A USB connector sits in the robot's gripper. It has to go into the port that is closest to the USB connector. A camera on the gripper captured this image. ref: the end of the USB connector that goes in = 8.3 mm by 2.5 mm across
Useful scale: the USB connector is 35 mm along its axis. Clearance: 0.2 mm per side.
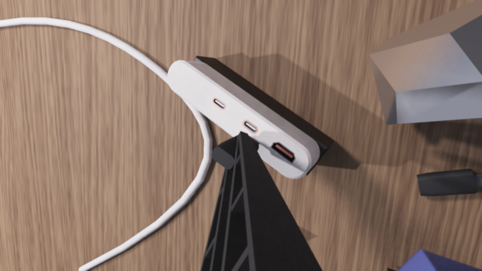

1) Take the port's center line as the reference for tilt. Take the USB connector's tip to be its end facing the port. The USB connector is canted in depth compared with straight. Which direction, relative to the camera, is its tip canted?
Toward the camera
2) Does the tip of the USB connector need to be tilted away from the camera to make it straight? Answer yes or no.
yes
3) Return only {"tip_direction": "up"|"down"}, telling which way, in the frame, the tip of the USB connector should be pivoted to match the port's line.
{"tip_direction": "down"}
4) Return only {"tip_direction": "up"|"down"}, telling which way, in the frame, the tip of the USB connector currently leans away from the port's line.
{"tip_direction": "up"}
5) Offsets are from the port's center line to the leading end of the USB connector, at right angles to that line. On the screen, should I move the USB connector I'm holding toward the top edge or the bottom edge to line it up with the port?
top
